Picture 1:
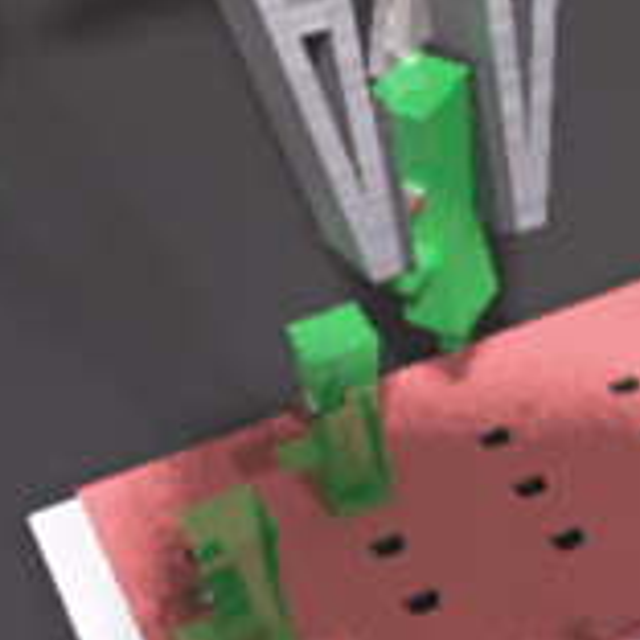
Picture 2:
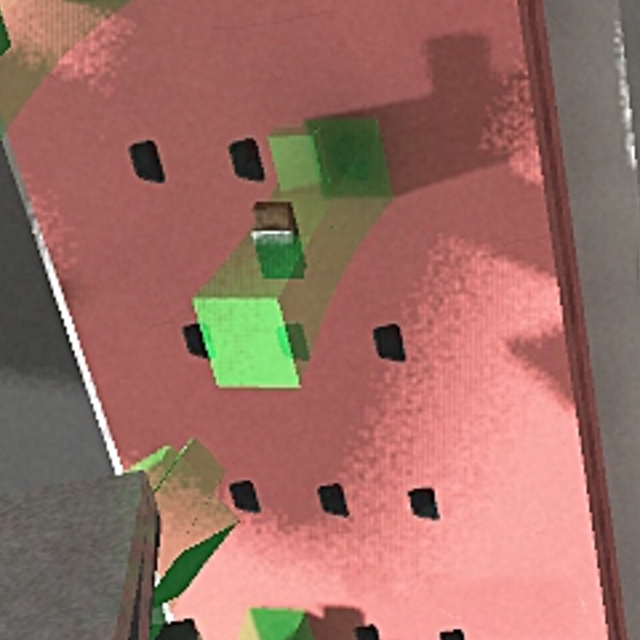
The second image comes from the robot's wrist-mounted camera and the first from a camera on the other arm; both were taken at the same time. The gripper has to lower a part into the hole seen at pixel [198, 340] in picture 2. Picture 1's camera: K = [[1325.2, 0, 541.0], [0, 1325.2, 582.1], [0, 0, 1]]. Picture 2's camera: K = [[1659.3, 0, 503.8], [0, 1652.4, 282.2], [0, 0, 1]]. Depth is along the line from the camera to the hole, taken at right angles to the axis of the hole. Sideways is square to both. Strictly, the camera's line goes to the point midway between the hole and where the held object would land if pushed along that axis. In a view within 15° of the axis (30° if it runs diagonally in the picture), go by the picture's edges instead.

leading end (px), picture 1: (457, 339)
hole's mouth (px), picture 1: (568, 539)
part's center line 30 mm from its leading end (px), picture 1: (420, 115)
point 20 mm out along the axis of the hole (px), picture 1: (574, 431)
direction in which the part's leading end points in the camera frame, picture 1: [0.07, 0.55, 0.83]
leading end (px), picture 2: (202, 459)
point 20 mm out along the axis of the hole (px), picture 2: (119, 473)
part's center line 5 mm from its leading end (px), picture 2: (178, 495)
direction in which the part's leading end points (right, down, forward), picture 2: [0.22, -0.48, 0.85]
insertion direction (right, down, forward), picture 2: [0.20, -0.56, 0.80]
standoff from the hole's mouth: 0.0272 m
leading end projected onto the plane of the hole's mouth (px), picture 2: (303, 272)
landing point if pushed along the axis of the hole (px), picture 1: (464, 495)
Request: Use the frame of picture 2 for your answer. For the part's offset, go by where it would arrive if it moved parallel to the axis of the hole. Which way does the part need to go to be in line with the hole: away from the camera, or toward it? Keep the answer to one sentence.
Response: It needs to go away from the camera.
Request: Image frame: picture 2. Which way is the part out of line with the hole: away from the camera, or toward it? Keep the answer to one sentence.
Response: It is out of line toward the camera.
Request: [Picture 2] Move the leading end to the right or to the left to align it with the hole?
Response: left
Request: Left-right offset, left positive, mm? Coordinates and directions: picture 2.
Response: -5.4 mm
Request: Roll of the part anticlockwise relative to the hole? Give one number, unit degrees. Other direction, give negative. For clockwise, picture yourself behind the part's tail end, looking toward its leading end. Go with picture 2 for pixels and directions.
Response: 31
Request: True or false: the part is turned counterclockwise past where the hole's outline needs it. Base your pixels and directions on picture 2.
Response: True
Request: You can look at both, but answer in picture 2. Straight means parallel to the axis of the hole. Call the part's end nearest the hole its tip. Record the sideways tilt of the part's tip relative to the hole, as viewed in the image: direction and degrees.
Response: Right, 3°
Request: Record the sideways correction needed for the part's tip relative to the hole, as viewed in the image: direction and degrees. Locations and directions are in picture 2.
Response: Left, 3°
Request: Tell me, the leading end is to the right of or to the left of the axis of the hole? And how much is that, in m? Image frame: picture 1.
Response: left, 0.0133 m
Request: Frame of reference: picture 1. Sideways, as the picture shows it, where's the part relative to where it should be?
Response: Too far left
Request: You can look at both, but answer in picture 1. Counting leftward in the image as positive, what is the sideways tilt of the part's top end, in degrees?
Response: 5°
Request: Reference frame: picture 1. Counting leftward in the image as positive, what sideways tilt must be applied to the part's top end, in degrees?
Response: -5°
